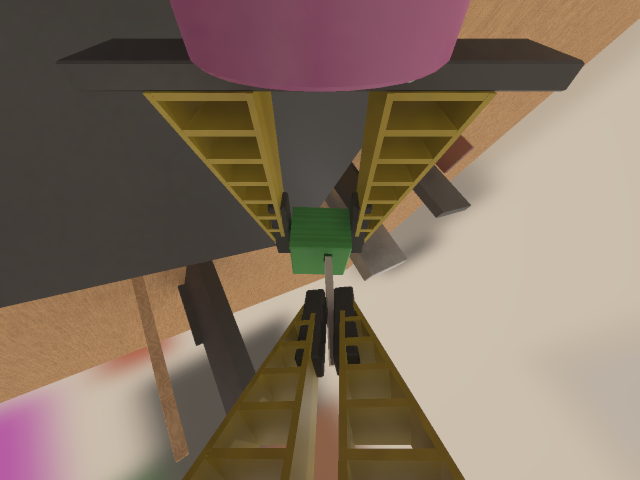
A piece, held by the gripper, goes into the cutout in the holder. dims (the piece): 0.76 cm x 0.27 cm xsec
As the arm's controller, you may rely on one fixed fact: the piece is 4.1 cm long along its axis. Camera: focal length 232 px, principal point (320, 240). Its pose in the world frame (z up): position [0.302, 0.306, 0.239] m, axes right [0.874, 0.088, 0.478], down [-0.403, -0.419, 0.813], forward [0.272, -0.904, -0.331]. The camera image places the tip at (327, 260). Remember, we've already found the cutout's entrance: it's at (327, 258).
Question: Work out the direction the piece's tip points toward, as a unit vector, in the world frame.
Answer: [0.46, -0.12, -0.88]
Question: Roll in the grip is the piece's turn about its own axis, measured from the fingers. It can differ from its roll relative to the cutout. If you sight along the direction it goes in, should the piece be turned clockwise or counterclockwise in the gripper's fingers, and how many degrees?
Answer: Counterclockwise, 13 degrees
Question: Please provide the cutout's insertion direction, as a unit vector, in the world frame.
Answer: [0.49, -0.12, -0.86]
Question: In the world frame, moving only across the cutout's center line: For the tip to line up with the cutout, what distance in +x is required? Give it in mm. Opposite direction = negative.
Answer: 0.0
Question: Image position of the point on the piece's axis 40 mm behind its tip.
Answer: (333, 363)
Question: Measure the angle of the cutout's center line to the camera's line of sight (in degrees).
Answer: 63°
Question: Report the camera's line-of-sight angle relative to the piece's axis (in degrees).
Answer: 64°
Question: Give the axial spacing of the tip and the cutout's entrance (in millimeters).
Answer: 1.2 mm
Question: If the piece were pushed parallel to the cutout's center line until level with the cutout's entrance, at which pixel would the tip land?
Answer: (327, 258)
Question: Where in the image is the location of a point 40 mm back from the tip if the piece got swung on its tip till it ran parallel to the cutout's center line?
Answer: (329, 363)
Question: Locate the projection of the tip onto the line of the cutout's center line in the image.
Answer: (327, 260)
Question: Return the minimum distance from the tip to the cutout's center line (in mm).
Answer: 0.1 mm
